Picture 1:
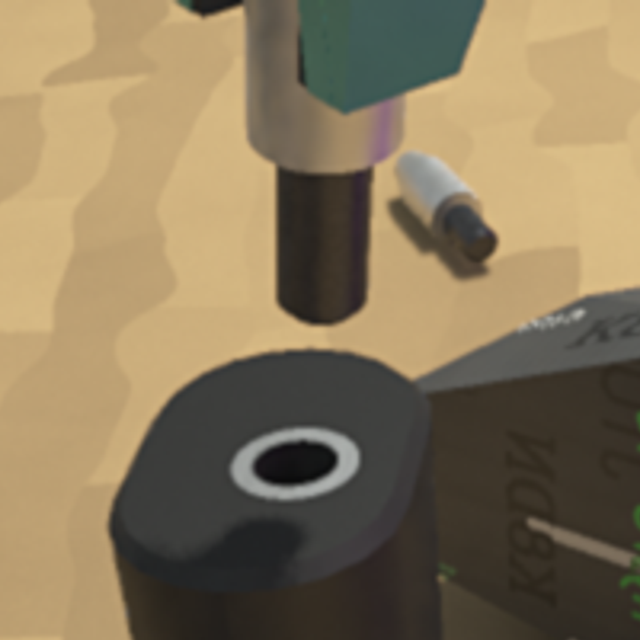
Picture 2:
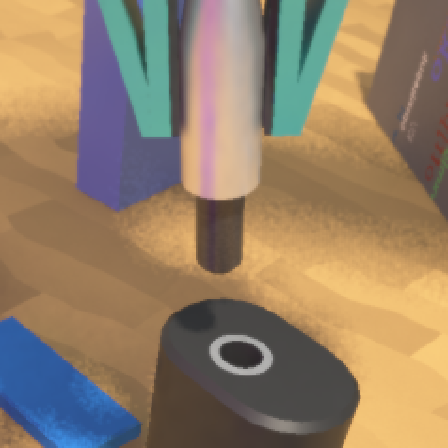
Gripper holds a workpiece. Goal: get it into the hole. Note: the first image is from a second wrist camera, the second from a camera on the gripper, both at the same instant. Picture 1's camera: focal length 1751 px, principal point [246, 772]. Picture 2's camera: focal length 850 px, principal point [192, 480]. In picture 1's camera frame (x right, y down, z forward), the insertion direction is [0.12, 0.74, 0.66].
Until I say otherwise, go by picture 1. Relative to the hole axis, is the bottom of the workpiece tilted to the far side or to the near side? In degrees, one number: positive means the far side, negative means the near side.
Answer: 6

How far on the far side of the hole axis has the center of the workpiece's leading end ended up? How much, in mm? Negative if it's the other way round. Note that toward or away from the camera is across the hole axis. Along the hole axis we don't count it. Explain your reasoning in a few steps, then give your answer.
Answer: Picture 1: bottom at [321, 308], hole at [295, 463]
Picture 2: bottom at [219, 264], hole at [241, 354]
Let g be the gap along the axis, d the offset away from picture 1's camera, and s the offset to the right in picture 1
s ≈ 2.6 mm
In picture 1 it looks 8.7 mm out along the axis: 0.85 g + 0.53 d - 0.01 s = 8.7
In picture 2 it looks -4.9 mm across the axis (right is positive): 0.93 d - 0.37 s = -4.9
Solving: g = 12.9 mm, d = -4.2 mm
=> -4.2

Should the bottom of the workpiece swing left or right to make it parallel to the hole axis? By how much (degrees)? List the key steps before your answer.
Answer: Bottom at [321, 308]
10 mm back along its center line: [324, 149]
If it were straight, that would be at [304, 142]
The difference has a component of 18.7 px right
At about 18.26 px/mm, that's 18.7 / 18.26 = 1.0 mm
Its top leans asin(1.0 / 10) = 6° that way, so its bottom points left
=> Right, 6 degrees
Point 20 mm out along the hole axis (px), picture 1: [260, 168]
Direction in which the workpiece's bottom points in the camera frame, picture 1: [0.01, 0.67, 0.74]
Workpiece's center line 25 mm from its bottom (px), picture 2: [222, 45]
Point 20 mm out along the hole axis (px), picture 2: [271, 216]
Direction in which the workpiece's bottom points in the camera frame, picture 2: [0.01, 0.67, 0.74]
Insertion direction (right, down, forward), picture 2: [-0.13, 0.69, 0.71]
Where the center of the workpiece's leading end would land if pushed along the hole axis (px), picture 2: [203, 350]
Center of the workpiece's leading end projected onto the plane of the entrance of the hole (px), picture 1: [339, 493]
